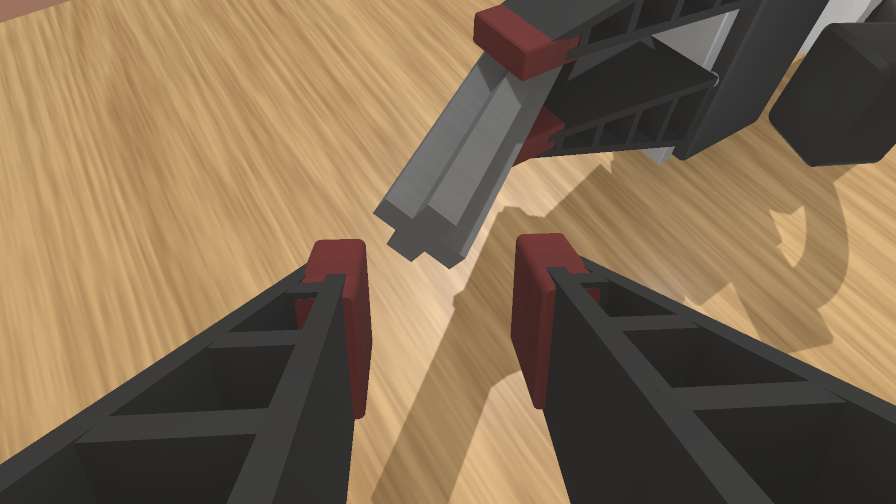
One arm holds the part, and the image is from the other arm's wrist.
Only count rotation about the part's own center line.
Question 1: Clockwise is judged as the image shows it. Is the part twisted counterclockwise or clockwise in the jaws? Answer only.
clockwise
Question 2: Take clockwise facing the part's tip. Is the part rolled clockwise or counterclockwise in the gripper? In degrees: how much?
clockwise, 31 degrees
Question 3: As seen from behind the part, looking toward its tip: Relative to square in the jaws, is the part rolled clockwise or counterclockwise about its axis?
counterclockwise
